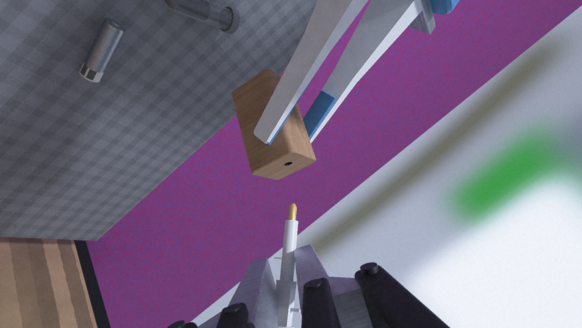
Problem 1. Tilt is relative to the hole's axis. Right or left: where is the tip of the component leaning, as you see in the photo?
right
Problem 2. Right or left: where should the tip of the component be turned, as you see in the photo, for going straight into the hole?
left
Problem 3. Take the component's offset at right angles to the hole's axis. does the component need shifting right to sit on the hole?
yes
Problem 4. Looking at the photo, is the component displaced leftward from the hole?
Yes
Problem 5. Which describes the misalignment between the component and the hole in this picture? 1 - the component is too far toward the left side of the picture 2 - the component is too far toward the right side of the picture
1
